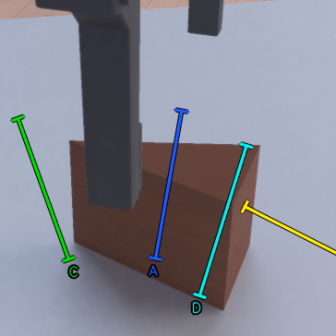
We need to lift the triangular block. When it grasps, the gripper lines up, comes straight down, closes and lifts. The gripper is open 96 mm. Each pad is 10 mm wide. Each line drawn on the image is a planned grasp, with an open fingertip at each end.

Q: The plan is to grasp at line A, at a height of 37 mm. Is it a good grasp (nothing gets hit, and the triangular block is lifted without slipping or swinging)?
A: Yes
